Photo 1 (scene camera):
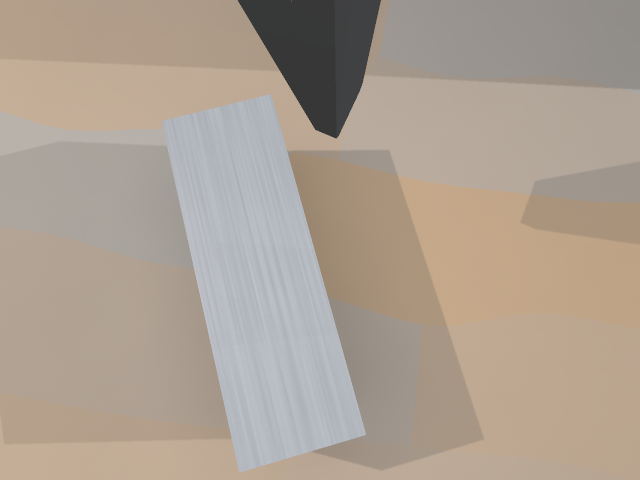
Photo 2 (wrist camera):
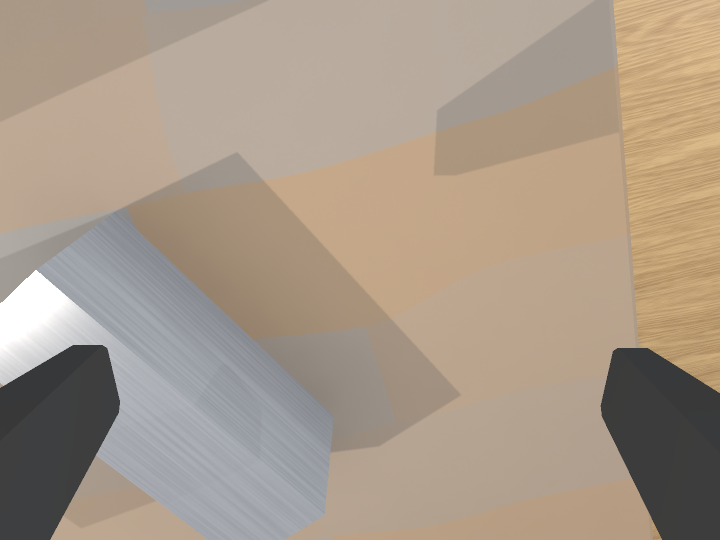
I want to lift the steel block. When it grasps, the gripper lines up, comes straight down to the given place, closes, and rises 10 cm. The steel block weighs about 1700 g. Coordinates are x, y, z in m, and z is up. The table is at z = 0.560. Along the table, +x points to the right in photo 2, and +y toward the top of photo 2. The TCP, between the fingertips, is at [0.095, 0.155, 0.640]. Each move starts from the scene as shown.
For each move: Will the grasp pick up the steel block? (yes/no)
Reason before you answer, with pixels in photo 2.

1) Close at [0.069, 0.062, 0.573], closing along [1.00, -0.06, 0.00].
Open fingertips: [166, 460] and [430, 475]
Their height above the table: 0.013 m
Way in: clear.
The fingers overlap it by 0.037 m from their tips.
They meet a corner or a slope.
That's too steep for friction to hold.
Answer: no

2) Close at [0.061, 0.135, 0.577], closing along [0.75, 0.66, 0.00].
Open fingertips: [162, 397] and [384, 218]
Their height above the table: 0.017 m
Way in: a finger hits the steel block at [137, 479].
Answer: no
